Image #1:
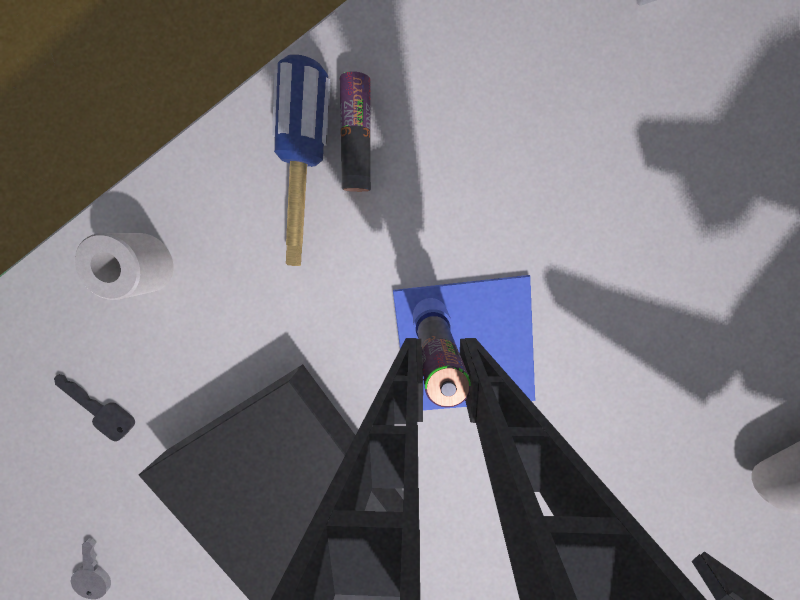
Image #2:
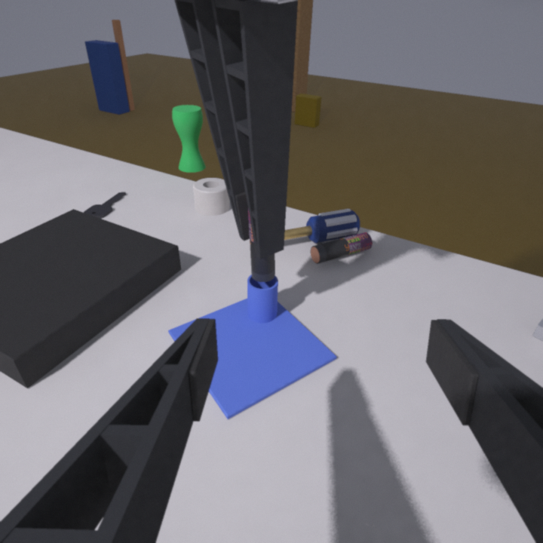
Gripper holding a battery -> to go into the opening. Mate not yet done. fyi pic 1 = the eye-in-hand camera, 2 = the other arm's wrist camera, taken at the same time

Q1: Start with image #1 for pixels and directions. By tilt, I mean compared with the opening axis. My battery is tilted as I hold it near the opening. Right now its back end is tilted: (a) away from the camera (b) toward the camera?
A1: a
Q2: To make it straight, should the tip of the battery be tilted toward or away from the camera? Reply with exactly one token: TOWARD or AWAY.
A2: AWAY
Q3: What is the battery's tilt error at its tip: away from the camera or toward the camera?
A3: The tip is off by 3° toward the camera.
